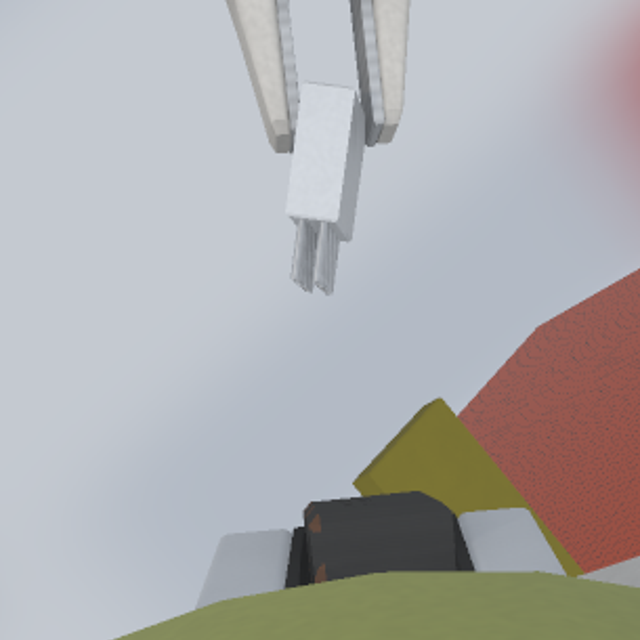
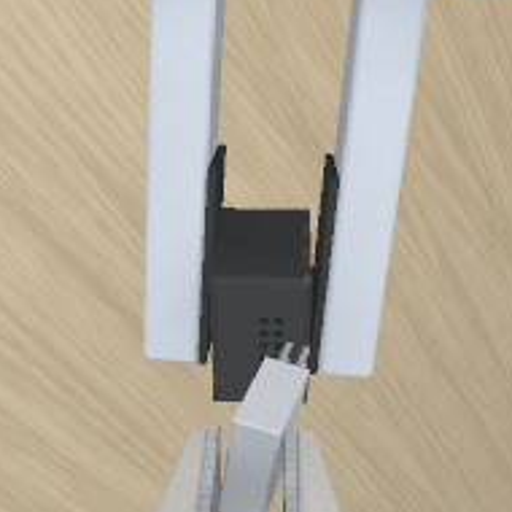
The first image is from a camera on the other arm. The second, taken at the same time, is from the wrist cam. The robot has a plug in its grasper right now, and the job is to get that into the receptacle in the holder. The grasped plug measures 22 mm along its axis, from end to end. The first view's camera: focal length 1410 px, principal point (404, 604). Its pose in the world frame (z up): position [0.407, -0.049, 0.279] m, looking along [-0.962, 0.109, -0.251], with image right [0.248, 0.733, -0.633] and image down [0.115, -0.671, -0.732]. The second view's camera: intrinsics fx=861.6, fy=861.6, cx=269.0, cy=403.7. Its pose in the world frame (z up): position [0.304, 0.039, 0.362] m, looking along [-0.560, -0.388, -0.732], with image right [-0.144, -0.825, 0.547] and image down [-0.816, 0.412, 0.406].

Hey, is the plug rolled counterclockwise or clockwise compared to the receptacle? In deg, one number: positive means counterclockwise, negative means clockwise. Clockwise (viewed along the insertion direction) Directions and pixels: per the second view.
-9
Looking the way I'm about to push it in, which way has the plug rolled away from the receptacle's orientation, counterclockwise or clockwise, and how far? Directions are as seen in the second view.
Clockwise, 9°.
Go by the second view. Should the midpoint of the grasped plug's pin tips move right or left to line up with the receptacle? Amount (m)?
Left, 0.0032 m
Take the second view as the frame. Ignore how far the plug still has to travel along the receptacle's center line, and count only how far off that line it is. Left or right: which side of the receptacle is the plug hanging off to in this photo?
right
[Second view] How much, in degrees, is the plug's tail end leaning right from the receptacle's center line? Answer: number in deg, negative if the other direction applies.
-14
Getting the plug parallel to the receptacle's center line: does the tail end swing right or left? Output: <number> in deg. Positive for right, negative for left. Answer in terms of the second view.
14
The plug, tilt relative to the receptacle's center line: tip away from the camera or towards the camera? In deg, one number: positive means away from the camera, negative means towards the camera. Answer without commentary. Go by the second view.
0
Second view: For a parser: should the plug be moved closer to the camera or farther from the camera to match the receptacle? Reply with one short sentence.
It should be moved farther from the camera.
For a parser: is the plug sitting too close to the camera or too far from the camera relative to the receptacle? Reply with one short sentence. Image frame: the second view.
It is too close to the camera.
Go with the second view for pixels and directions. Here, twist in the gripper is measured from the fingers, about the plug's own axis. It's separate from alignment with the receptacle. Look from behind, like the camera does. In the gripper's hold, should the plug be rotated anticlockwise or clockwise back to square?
It should be rotated anticlockwise by 9 degrees.
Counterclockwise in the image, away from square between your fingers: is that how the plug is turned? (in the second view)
No
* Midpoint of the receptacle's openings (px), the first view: (356, 502)
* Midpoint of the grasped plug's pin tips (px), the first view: (312, 287)
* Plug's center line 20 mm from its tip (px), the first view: (334, 117)
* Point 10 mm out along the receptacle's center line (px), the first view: (348, 425)
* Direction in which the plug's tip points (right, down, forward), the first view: [-0.14, 0.98, 0.12]
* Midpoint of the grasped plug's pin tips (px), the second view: (289, 383)
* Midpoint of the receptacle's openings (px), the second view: (271, 352)
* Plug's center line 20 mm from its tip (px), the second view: (251, 468)
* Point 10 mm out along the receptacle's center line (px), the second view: (269, 383)
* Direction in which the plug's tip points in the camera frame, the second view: [0.26, -0.55, 0.79]
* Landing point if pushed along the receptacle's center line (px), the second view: (290, 296)
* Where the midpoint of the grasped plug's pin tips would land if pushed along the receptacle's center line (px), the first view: (336, 510)
